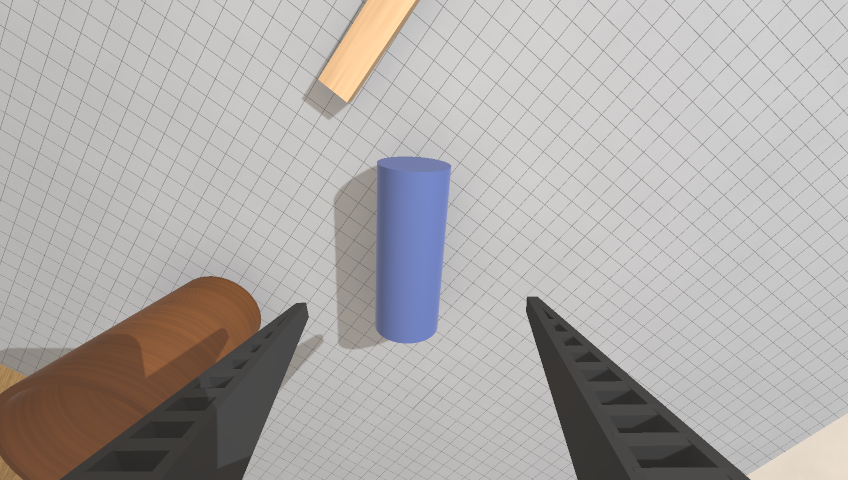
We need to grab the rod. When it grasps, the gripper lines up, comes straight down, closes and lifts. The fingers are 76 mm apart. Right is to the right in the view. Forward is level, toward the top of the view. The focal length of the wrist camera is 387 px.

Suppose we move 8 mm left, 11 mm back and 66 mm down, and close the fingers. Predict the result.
It slips out of the fingers as they lift.
